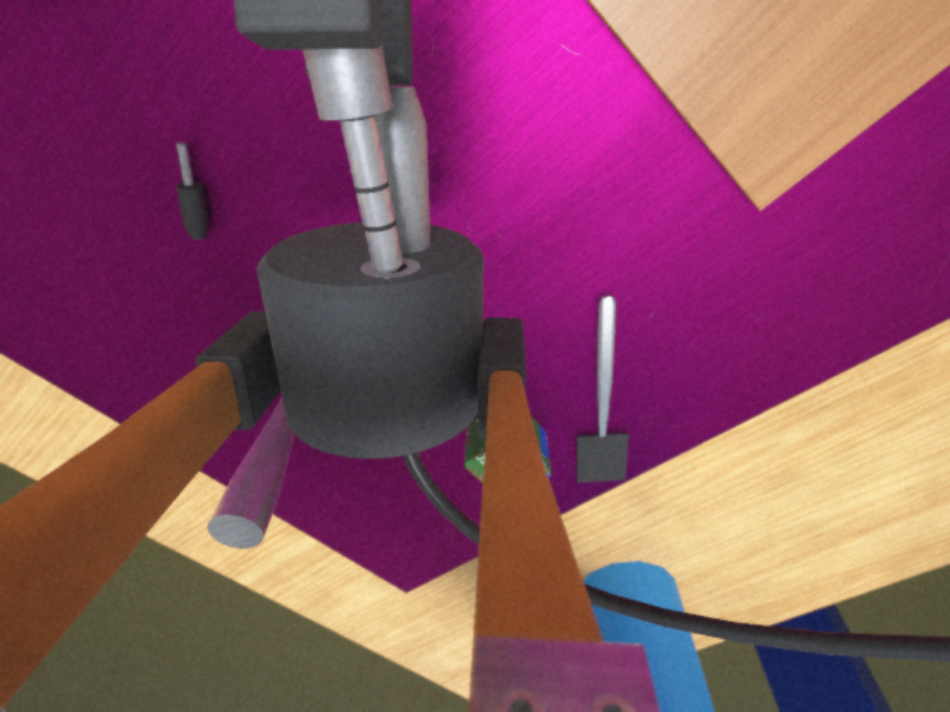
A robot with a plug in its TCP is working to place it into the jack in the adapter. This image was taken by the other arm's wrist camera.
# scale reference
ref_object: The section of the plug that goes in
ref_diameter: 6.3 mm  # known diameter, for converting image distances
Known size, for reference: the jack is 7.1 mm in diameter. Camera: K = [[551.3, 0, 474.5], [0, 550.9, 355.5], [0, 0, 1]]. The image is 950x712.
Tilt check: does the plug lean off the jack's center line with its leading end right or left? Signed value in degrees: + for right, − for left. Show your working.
Leading end at [388, 268]
30 mm back along its center line: [356, 112]
If it were straight, that would be at [376, 110]
The difference has a component of 20.7 px left
At about 5.67 px/mm, that's 20.7 / 5.67 = 3.7 mm
Its tail end leans asin(3.7 / 30) = 7° that way, so its leading end points right
=> 7

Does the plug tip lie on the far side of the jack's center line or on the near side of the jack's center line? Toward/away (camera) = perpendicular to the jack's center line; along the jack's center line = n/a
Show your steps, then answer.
Leading end at [388, 268], jack at [390, 267]
Gap along the axis ≈ 0.4 mm
Pushed straight in, it lands at [389, 270]
Its miss has a component of 3.2 px to the near side
Scale that way ≈ 1.64 px/mm
Offset = 3.2 / 1.64 = 2.0 mm
=> Near side
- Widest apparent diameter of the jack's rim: 34 px
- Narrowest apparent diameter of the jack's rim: 11 px
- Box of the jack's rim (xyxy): [373, 261, 407, 273]
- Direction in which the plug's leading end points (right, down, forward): [0.11, 0.84, 0.53]
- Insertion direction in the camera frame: [0.00, 0.88, 0.48]
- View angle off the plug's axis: 68 degrees
